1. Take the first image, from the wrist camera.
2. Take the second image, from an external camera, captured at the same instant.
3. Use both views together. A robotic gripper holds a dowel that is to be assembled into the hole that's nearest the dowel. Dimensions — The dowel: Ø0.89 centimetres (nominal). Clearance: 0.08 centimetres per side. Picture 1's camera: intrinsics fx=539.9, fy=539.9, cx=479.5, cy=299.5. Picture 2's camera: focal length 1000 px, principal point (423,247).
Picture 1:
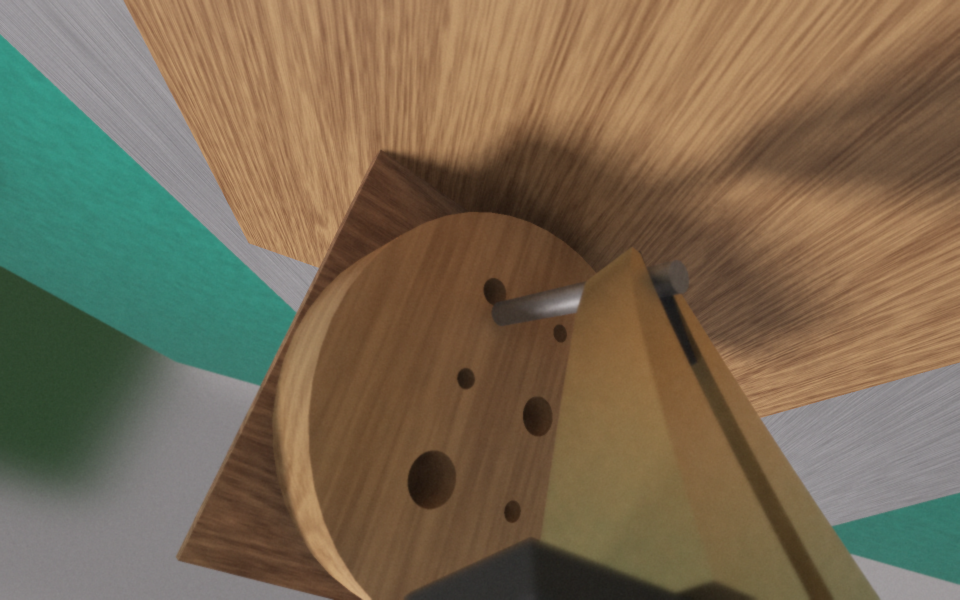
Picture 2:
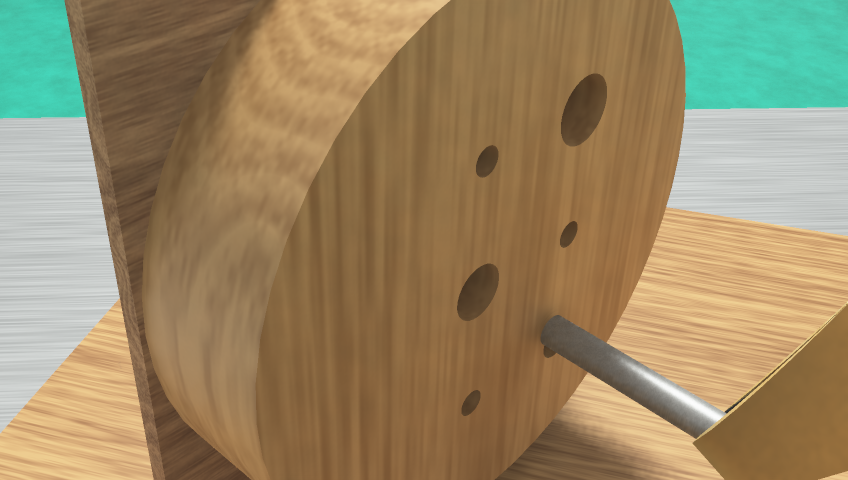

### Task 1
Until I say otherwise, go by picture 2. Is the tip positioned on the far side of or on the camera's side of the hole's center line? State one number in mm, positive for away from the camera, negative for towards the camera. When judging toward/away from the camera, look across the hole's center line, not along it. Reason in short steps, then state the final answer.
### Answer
Picture 2: tip at (551,330), hole at (555,340)
Picture 1: tip at (501,313), hole at (495,291)
Let g be the gap along the axis, d the offset away from picture 2's camera, and s the offset downward in picture 2
s ≈ -2.0 mm
In picture 2 it looks -2.3 mm out along the axis: 0.91 g + 0.42 d = -2.3
In picture 1 it looks 8.3 mm across the axis (down is positive): -1.0 d - 0.06 s = 8.3
Solving: g = 1.2 mm, d = -8.2 mm
Answer: -8.2
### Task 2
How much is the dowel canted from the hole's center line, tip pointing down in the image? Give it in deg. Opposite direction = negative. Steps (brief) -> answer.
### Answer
Tip at (551,330)
30 mm back along its center line: (645,386)
If it were straight, that would be at (648,384)
The difference has a component of 3.0 px down in the image
At about 4.06 px/mm, that's 3.0 / 4.06 = 0.7 mm
Its rear end leans asin(0.7 / 30) = 1° that way, so its tip points up in the image
Answer: -1
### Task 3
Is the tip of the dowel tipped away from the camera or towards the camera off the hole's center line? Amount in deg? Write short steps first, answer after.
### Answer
If it were straight, the dowel would be seen about 65° from end-on
It's seen about 63° from end-on
Its rear end leans 65 - 63 = 2° towards the camera, so its tip points away from the camera
Answer: away, 2°
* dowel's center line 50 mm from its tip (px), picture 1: (609,291)
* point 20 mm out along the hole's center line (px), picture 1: (530,280)
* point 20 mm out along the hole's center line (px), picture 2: (616,375)
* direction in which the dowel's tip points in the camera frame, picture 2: [-0.70, -0.42, 0.59]
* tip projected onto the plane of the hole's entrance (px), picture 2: (547,327)
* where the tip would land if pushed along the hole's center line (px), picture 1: (498,314)
